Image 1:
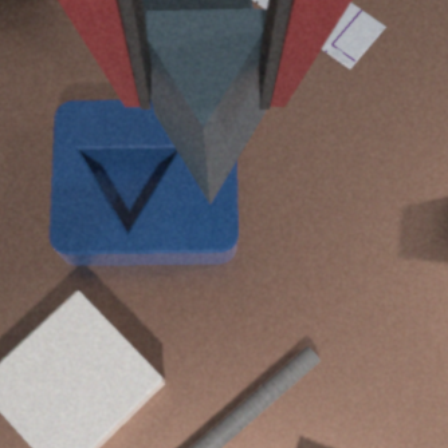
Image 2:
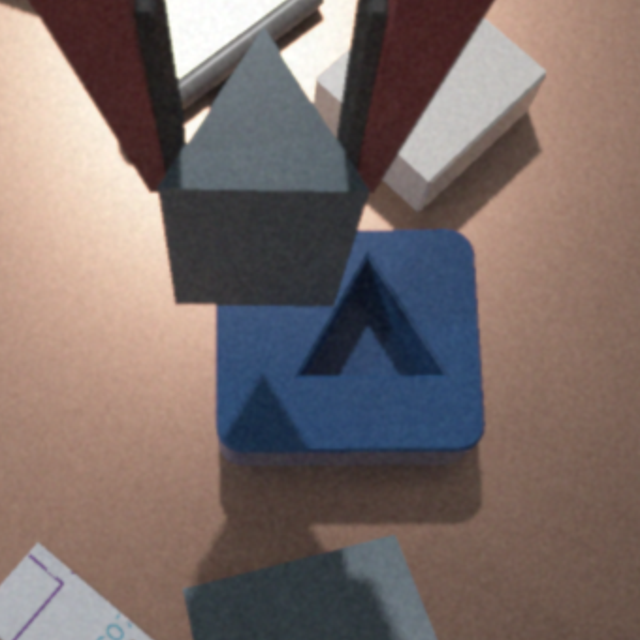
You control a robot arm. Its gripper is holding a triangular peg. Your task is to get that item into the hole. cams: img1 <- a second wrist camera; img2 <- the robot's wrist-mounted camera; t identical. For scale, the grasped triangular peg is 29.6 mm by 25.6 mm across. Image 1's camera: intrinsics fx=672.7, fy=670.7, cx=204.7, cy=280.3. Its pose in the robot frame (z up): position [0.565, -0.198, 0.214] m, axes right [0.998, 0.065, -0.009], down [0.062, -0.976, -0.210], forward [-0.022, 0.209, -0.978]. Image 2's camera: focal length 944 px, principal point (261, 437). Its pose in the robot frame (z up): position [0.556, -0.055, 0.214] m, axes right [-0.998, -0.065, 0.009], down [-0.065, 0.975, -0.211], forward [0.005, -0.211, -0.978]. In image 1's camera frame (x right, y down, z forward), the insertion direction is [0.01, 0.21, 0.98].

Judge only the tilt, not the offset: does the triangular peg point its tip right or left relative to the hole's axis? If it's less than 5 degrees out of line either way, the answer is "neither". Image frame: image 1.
neither

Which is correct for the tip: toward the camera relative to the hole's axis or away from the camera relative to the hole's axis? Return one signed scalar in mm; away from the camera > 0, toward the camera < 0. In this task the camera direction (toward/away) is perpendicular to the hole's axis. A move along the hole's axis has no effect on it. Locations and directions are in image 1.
-7.9

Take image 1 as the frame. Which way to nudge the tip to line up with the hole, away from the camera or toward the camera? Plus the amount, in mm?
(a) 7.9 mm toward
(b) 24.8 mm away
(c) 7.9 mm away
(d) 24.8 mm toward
c

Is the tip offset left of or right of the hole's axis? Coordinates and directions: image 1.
right

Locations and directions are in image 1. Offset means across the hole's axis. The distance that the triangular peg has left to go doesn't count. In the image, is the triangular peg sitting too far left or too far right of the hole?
Right
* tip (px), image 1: (210, 143)
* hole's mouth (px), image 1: (128, 175)
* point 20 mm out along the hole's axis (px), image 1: (119, 149)
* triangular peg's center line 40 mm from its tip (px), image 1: (204, 64)
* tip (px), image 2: (254, 263)
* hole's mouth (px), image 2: (370, 334)
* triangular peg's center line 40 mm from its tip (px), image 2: (262, 156)
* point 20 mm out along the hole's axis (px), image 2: (383, 303)
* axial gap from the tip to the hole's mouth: 32.0 mm
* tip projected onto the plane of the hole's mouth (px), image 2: (254, 319)
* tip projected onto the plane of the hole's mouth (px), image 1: (210, 185)
